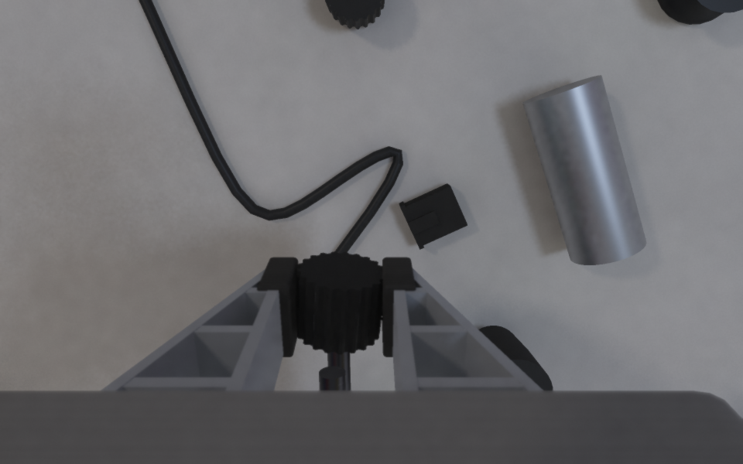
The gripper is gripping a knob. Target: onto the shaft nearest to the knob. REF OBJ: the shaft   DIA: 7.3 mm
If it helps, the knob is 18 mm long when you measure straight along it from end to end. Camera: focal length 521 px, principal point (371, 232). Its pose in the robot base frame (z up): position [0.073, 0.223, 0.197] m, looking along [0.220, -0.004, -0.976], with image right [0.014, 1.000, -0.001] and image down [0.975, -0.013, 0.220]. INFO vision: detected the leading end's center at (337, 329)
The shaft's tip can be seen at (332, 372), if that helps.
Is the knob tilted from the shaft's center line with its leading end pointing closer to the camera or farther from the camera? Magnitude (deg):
farther, 9°

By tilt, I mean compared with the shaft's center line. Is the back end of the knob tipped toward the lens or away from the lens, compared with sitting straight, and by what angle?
Toward the lens, 9°

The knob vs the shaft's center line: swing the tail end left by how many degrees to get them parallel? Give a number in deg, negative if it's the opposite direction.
5

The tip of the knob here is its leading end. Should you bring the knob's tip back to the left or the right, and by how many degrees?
The right, 5°

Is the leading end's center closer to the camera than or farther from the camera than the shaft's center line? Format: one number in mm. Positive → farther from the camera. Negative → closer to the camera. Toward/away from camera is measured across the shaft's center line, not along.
-0.8

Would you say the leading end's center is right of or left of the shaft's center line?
right

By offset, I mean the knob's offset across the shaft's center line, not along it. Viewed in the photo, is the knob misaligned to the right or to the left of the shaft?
Right

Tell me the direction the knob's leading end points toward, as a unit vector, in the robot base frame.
[0.98, -0.10, -0.15]

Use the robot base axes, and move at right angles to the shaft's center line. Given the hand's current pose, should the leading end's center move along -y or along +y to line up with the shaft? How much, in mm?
-y, 1.9 mm

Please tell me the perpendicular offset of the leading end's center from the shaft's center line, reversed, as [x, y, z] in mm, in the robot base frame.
[0.0, -1.9, -0.6]

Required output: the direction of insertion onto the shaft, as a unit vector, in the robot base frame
[1.00, 0.00, 0.00]
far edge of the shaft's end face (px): (332, 366)
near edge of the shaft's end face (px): (332, 378)
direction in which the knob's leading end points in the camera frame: [-0.09, 0.93, 0.36]

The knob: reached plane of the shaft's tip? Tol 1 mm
no
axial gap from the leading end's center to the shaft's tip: 12.7 mm
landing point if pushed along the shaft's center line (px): (339, 373)
